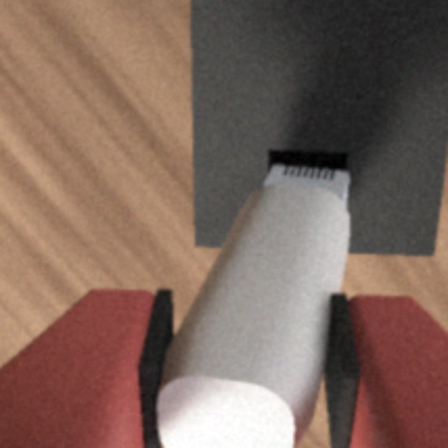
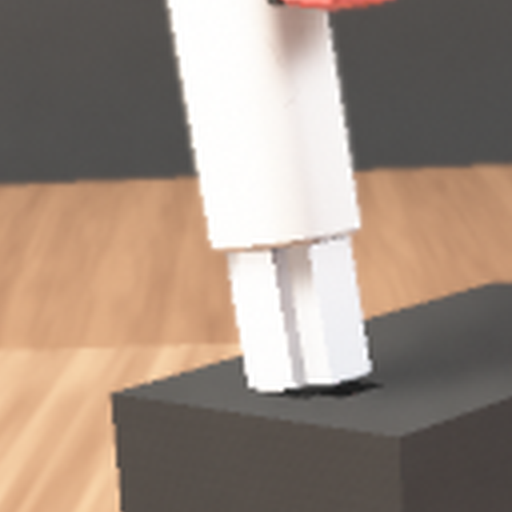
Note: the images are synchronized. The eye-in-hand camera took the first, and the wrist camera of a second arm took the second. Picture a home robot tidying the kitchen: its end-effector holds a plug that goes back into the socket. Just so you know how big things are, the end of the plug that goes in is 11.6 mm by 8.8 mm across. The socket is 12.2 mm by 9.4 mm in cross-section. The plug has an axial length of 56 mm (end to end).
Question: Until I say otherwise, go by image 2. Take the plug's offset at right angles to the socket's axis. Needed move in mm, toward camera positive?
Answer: -2 mm

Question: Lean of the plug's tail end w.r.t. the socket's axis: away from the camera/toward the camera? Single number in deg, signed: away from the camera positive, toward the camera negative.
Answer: 5

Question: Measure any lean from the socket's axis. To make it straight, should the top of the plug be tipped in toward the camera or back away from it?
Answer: It should be tipped 5 degrees in toward the camera.

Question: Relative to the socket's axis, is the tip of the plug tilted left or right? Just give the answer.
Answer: right

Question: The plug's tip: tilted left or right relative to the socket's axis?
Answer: right
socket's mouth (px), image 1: (307, 172)
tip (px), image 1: (310, 188)
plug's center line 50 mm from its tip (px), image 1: (240, 386)
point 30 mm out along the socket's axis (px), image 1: (308, 268)
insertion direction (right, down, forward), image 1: [0.13, -0.41, 0.90]
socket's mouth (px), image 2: (320, 385)
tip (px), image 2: (310, 381)
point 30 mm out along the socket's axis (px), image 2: (302, 103)
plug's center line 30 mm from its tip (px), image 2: (263, 97)
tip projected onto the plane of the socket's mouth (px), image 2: (310, 389)
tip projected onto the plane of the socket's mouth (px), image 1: (310, 185)

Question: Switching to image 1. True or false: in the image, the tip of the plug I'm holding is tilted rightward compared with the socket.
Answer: True

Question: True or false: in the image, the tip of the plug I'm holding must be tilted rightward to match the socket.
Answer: False

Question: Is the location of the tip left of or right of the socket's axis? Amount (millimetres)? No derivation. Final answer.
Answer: 0 mm

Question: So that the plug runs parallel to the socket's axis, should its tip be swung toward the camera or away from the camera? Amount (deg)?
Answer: toward, 1 degree

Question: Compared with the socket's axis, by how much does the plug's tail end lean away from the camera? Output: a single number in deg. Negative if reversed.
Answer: -1
